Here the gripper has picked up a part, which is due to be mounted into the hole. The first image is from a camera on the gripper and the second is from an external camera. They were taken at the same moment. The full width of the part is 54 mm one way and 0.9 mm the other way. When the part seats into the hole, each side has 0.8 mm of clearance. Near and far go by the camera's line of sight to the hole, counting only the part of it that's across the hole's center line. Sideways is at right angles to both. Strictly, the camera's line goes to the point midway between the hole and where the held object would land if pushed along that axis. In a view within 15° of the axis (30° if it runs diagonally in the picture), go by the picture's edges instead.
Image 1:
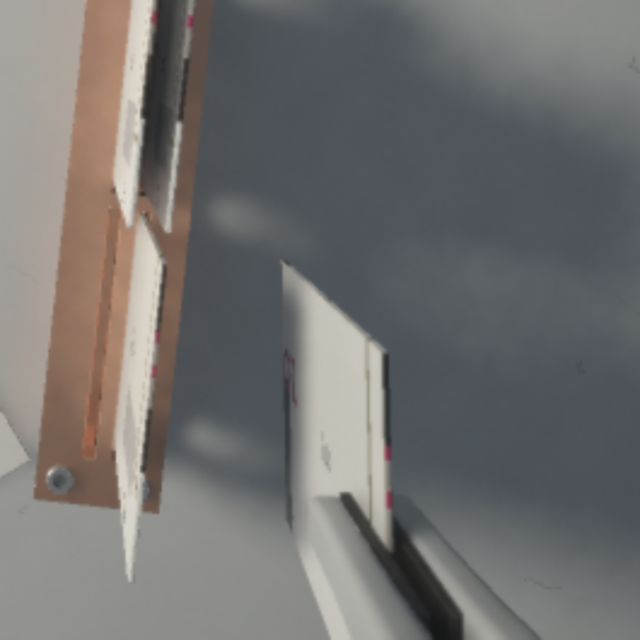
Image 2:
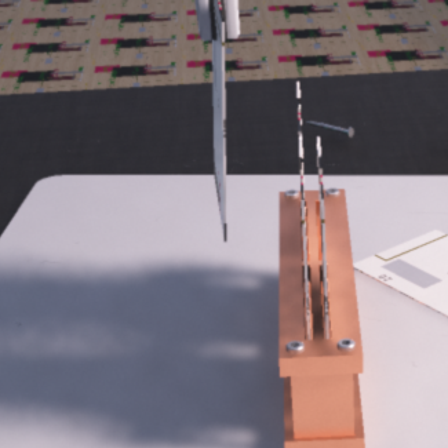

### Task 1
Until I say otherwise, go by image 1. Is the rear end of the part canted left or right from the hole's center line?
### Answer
Left
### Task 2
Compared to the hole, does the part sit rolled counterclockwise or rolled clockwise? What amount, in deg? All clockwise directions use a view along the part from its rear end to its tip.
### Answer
6° counterclockwise
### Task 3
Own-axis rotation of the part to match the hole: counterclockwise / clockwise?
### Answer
Clockwise
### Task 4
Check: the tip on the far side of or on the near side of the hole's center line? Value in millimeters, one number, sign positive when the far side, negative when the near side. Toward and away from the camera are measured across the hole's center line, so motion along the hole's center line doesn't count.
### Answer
22.8
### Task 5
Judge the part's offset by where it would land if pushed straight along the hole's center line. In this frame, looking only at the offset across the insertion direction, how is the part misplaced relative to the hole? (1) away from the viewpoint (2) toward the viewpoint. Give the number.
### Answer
1
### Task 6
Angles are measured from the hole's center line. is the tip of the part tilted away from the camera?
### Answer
yes
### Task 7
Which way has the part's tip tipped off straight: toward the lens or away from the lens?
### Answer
Away from the lens, by 5°.
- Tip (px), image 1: (285, 388)
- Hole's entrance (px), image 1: (102, 333)
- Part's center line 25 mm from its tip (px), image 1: (306, 423)
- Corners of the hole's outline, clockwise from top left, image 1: (109, 209), (121, 210), (94, 458), (83, 457)
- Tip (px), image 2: (220, 209)
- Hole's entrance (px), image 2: (320, 228)
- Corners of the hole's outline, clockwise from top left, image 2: (315, 200), (321, 200), (326, 259), (319, 260)
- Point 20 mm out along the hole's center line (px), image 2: (318, 182)
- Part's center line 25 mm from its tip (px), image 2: (219, 151)
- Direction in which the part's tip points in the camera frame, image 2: [-0.06, 0.79, 0.61]
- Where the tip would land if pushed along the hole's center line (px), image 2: (221, 227)
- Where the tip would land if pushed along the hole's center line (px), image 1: (278, 375)
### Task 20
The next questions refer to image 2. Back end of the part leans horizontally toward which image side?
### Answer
Right
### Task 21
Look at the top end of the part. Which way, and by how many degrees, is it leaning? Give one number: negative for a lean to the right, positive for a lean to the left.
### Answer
-4°
